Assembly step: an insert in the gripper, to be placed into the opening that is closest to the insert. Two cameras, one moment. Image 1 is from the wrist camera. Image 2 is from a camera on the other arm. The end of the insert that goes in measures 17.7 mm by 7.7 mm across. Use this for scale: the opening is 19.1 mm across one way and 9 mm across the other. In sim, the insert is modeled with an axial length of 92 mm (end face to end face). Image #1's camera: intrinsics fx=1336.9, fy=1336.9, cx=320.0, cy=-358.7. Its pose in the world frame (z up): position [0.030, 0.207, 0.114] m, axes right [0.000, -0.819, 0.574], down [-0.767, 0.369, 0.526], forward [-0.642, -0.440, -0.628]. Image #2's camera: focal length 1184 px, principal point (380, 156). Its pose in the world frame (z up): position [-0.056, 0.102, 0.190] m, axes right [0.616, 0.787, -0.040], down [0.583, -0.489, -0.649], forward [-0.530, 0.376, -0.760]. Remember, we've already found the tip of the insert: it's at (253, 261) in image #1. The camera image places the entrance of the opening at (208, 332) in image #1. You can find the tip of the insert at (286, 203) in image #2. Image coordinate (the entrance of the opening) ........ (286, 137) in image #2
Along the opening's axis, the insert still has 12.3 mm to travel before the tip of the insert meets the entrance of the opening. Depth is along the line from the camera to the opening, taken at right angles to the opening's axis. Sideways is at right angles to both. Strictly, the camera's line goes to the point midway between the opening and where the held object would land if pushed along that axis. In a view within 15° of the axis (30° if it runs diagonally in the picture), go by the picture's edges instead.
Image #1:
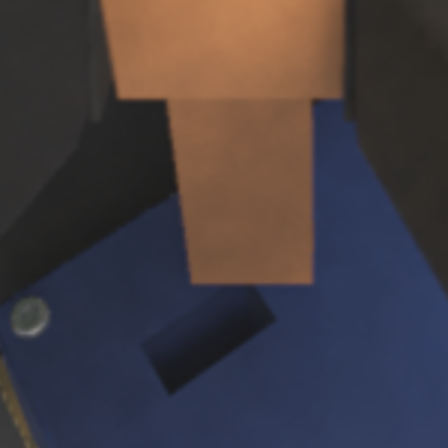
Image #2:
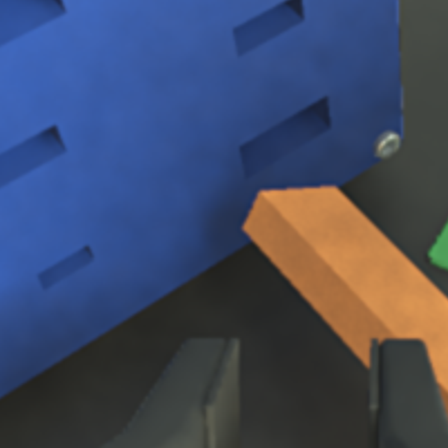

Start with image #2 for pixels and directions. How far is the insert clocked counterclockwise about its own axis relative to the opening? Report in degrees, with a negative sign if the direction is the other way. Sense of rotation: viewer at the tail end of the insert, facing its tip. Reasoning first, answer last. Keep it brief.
Across its tip, its midline runs from (280, 215) to (292, 190)
Matched to the opening, that would run from (288, 212) to (284, 193)
So it's rolled about 35° clockwise
Answer: -35
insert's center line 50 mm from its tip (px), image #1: (240, 74)
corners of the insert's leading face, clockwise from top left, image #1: (202, 243), (305, 243), (305, 279), (200, 279)
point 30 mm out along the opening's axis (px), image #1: (197, 237)
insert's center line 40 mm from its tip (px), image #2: (435, 360)
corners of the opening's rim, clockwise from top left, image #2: (239, 146), (327, 95), (331, 128), (245, 179)
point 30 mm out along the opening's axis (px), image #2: (390, 240)
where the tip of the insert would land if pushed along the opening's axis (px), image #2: (246, 161)
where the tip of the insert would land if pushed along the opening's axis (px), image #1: (256, 298)

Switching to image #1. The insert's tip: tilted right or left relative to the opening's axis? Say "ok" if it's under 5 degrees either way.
ok
